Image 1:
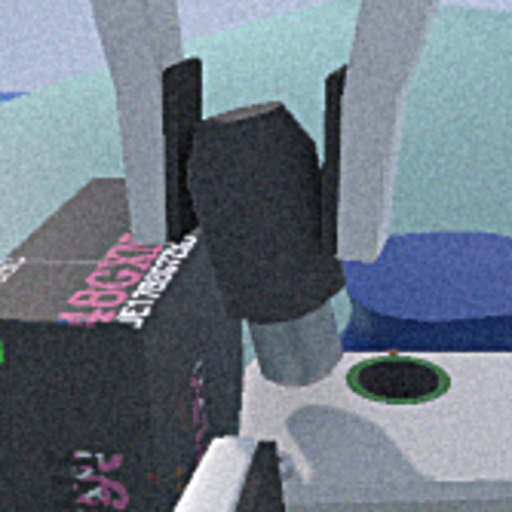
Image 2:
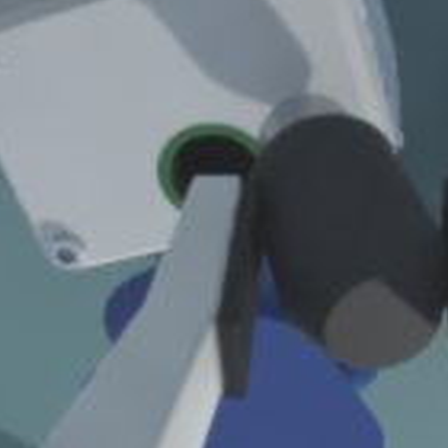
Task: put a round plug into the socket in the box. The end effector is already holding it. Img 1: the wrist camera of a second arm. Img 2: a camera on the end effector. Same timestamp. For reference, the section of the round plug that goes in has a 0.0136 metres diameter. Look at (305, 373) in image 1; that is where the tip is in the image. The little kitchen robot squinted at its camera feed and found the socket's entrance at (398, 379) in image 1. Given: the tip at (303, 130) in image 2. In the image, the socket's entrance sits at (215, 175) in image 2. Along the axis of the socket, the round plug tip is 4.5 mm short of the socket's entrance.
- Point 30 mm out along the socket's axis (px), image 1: (407, 211)
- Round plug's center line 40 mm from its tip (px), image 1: (244, 134)
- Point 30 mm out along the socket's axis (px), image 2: (188, 300)
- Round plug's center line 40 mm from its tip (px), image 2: (376, 305)
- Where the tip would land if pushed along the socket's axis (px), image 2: (304, 115)
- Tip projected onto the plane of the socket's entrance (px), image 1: (305, 398)

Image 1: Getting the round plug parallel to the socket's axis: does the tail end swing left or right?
Right

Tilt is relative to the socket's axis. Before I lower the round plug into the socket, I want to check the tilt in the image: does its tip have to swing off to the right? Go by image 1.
No

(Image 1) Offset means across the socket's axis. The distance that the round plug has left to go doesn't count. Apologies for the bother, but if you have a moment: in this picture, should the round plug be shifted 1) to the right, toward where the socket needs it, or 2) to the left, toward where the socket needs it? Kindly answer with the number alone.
1

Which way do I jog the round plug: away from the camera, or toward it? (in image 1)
away

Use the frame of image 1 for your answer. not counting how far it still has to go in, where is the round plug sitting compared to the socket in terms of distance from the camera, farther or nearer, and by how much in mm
nearer, 7 mm

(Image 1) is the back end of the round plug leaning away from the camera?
yes

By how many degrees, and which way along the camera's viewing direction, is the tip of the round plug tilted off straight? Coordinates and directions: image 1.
3° toward the camera
